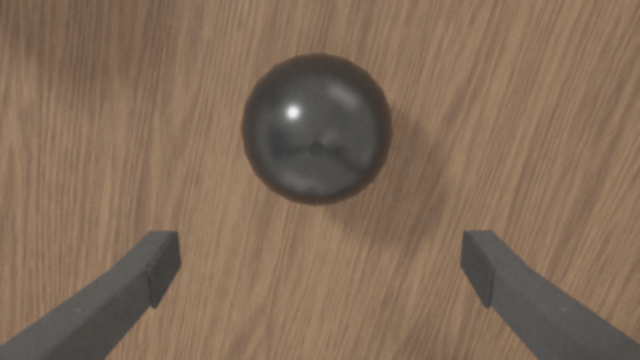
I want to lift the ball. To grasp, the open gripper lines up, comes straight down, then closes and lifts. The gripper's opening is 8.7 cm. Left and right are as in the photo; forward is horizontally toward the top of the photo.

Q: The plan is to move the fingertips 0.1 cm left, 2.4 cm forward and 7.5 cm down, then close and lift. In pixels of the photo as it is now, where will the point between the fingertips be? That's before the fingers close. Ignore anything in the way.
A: (319, 123)

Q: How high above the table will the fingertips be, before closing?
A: 3.2 cm

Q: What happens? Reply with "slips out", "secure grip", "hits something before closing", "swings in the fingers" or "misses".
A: secure grip
